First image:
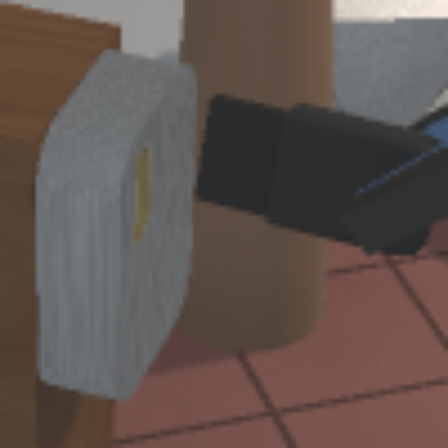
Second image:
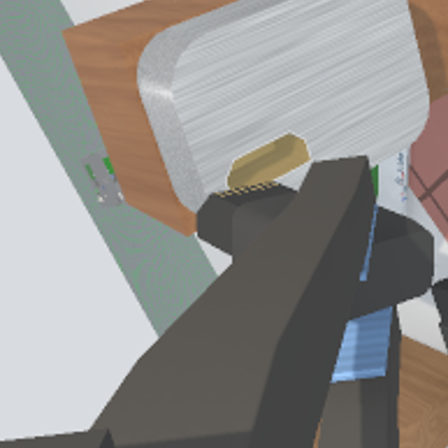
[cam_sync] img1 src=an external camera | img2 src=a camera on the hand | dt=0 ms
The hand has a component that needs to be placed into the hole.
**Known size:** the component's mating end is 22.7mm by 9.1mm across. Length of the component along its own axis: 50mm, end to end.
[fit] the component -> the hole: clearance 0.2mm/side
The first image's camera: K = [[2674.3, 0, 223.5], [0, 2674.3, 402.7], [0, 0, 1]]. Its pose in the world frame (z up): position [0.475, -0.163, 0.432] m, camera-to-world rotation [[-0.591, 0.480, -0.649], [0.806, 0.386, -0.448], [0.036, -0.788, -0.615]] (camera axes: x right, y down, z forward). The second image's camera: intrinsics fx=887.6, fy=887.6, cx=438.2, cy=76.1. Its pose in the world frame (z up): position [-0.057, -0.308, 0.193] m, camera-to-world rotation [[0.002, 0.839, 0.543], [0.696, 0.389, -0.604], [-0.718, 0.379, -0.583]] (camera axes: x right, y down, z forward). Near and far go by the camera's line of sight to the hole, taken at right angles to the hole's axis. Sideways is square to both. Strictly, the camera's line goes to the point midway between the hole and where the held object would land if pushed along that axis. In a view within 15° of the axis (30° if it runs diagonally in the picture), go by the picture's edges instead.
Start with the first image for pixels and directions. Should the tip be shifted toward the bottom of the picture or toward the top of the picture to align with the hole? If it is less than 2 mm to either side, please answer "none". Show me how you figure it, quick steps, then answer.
Tip at [208, 144], hole at [143, 192]
Gap along the axis ≈ 14.7 mm
Pushed straight in, it lands at [144, 130]
Its miss has a component of 60.6 px toward the top of the picture
Scale that way ≈ 4.57 px/mm
Offset = 60.6 / 4.57 = 13.3 mm
So: Down
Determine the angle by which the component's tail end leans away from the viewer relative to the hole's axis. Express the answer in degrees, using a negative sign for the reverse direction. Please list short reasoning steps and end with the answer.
If it were straight, the component would be seen about 75° from end-on
It's seen about 74° from end-on
Its tail end leans 75 - 74 = 1° toward the viewer, so its tip points away from the viewer
So: -1
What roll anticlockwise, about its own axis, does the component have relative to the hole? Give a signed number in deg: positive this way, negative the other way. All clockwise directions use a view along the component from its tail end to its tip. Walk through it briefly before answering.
Across its tip, its midline runs from [200, 193] to [216, 93]
Matched to the hole, that would run from [205, 187] to [210, 99]
So it's rolled about 17° clockwise
So: -17
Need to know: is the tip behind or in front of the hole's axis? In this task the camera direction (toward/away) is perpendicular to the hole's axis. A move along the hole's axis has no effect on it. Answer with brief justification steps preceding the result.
The first image: tip at [208, 144], hole at [143, 192]
The second image: tip at [242, 206], hole at [267, 163]
Let g be the gap along the axis, d the offset away from the first image's camera, and s the offset downward in the first image
s ≈ -13.2 mm
In the first image it looks 11.6 mm out along the axis: 0.96 g + 0.28 d = 11.6
In the second image it looks 10.8 mm across the axis (down is positive): -0.99 d - 0.15 s = 10.8
Solving: g = 14.7 mm, d = -8.9 mm
So: In front
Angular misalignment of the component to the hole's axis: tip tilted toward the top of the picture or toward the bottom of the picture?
Up
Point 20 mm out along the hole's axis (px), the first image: [228, 210]
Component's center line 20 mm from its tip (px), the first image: [295, 165]
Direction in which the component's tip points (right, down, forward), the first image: [-0.94, -0.26, 0.24]
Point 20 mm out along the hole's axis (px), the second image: [313, 179]
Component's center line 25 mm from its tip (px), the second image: [306, 236]
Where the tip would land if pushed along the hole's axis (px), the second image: [211, 192]
